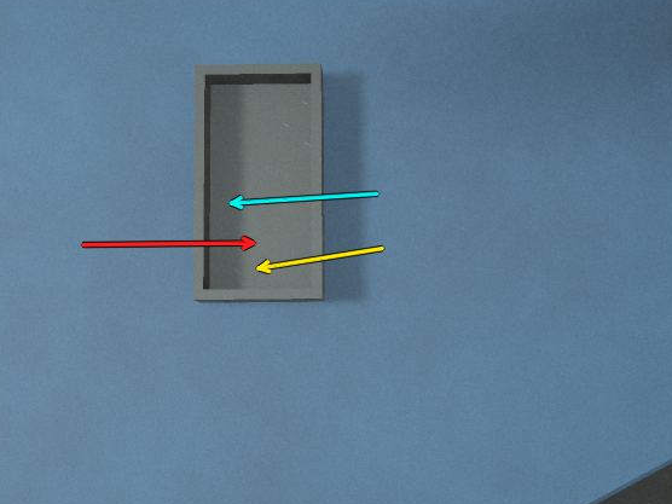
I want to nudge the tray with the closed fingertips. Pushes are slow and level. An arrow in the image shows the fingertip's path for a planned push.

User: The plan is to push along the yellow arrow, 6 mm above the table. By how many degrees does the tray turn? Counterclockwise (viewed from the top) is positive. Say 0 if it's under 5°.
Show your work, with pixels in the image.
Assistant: The push goes from (382, 248) to (259, 268).
In the image, it goes mostly left.
The center of mass is at (261, 185).
The push's line passes below the center of mass.
Pushing left, below the center of mass, turns it clockwise.
Answer: -35
